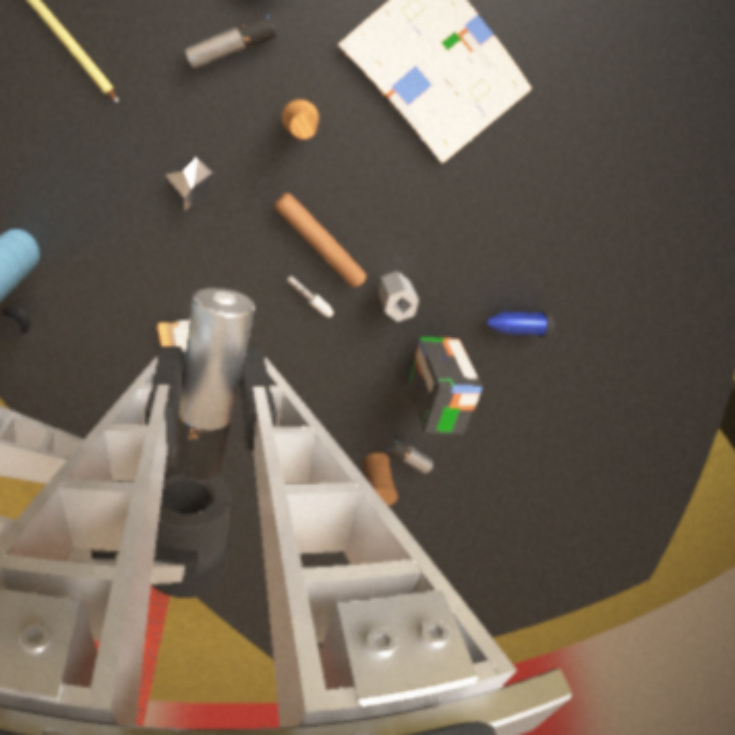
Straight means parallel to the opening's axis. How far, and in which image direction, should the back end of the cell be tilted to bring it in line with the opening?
4° to the left

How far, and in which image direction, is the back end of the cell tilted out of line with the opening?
4° to the right

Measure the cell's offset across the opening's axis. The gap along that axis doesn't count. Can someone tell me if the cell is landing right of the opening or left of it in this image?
It's landing right of it.

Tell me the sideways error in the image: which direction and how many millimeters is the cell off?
Right, 3.5 mm

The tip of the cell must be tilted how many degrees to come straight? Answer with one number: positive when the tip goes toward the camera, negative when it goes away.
+4°
